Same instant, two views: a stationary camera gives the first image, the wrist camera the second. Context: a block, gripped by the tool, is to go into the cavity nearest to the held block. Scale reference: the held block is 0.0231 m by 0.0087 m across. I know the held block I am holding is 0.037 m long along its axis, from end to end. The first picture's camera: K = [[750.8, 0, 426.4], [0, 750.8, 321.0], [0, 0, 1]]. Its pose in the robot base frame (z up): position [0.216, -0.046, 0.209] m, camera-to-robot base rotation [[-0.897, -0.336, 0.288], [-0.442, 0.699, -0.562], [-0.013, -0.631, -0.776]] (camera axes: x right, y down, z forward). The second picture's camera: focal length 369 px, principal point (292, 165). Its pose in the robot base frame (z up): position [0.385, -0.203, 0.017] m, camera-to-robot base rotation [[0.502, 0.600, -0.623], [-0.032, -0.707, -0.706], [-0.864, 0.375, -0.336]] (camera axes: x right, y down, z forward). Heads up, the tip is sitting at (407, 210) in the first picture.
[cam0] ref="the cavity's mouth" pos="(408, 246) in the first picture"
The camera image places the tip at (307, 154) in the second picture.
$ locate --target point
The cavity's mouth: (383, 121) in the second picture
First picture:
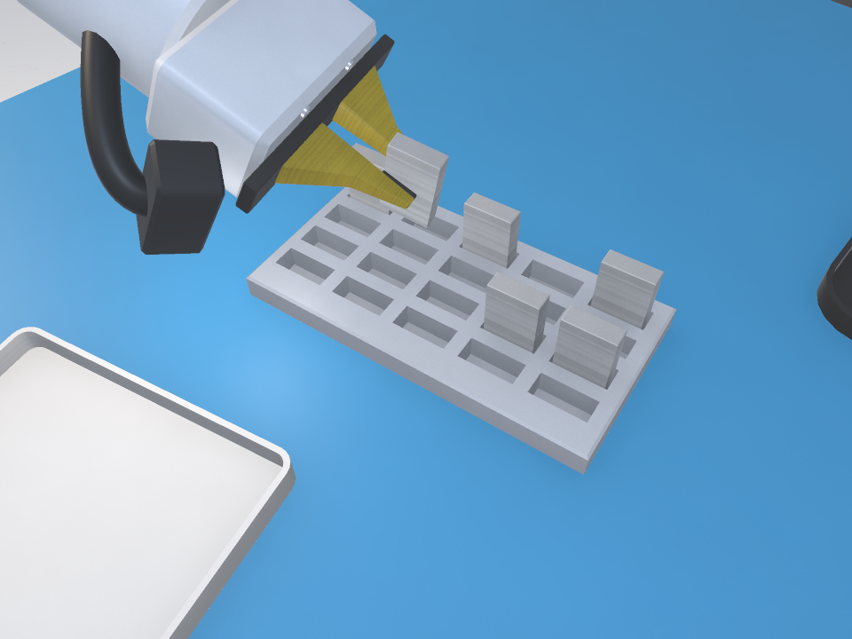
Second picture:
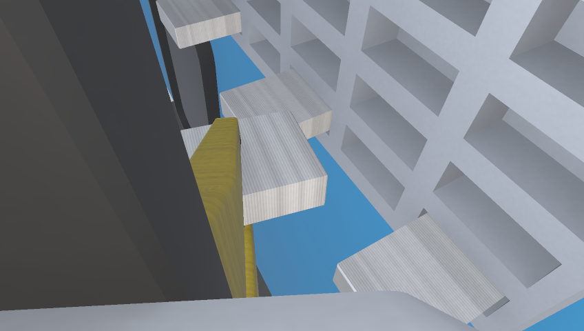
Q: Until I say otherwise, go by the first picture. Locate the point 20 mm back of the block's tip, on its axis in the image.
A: (413, 179)
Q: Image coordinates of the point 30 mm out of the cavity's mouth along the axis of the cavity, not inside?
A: (406, 196)
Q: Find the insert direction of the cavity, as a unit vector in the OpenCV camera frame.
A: [0.01, 0.63, 0.78]
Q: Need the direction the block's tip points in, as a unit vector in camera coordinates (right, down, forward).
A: [-0.14, 0.52, 0.84]
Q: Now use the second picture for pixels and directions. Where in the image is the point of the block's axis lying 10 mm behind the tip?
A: (263, 163)
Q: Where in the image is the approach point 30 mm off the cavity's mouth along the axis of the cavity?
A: (275, 167)
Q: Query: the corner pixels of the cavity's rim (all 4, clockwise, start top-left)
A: (356, 73), (427, 139), (412, 171), (349, 106)
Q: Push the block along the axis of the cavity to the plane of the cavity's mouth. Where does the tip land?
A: (383, 121)
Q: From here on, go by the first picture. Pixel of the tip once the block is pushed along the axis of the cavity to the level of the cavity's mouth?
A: (408, 246)
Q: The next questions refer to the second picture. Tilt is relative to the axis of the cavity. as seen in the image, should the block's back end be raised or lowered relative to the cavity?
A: it should be lowered.
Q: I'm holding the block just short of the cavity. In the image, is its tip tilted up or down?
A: Down
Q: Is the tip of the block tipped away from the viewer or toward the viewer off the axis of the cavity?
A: toward
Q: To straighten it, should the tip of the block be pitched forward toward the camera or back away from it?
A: The tip should be pitched back away from the camera.
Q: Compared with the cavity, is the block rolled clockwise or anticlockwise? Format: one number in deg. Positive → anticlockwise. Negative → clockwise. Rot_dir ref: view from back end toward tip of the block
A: 8
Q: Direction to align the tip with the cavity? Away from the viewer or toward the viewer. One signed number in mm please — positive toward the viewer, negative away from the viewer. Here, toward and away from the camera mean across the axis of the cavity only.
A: 0.0
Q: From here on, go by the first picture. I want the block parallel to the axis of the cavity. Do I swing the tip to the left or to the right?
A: right
